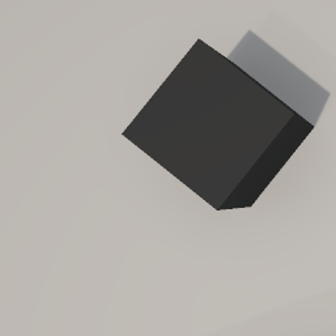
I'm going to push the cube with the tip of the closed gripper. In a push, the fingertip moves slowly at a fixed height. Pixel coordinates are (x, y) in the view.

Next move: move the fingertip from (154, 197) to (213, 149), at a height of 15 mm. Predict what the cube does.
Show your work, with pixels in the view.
In the view, it goes mostly right.
The center of mass is at (227, 130). Projected to the push's height, it's at (233, 132).
The push's line passes through the center of mass.
Pushing right, through the center of mass, slides it with almost no turn.
Answer: It slides along with almost no turn.
